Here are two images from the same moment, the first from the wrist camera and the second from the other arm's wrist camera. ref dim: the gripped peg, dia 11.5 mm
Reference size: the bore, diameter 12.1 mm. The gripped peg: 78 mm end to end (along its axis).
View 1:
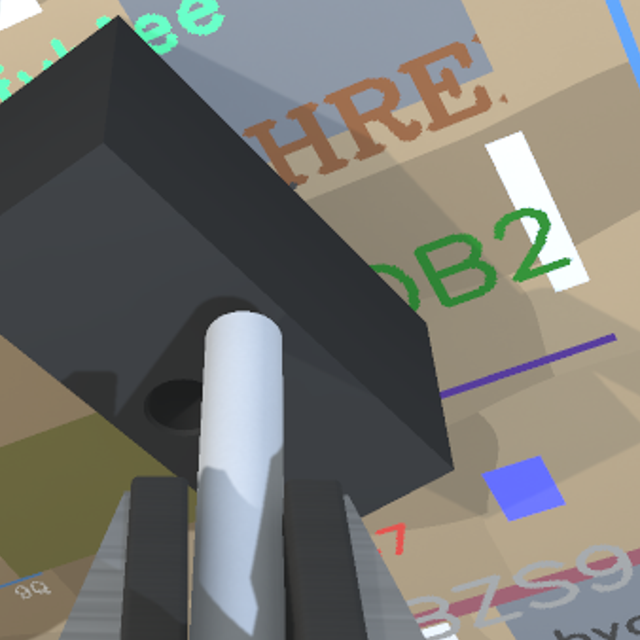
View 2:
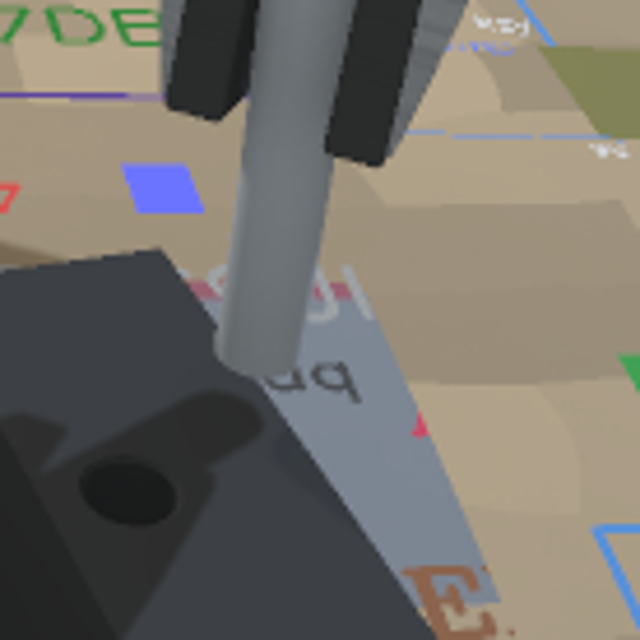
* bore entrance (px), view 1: [183, 408]
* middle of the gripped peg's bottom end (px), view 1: [243, 339]
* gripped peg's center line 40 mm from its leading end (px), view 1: [238, 564]
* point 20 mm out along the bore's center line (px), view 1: [181, 504]
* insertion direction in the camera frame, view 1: [0.01, -0.57, 0.82]
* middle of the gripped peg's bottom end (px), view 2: [258, 351]
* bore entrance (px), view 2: [131, 489]
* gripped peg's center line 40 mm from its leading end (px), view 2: [298, 84]
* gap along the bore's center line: 8.6 mm
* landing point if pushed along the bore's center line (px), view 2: [247, 402]
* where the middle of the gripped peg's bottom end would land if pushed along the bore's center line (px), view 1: [242, 300]
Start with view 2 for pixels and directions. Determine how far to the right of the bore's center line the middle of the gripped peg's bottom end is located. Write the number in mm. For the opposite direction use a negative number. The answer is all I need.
12.6
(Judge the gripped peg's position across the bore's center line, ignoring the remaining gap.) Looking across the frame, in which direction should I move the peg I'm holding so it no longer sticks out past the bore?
To the left.
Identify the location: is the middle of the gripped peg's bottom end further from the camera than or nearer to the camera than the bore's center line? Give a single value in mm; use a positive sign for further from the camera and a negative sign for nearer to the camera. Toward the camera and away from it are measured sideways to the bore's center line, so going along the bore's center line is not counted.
22.3
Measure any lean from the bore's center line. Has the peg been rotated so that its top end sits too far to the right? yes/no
no
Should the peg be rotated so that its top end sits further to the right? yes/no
yes
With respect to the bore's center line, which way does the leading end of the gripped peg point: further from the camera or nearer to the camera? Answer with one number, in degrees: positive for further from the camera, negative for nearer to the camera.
1
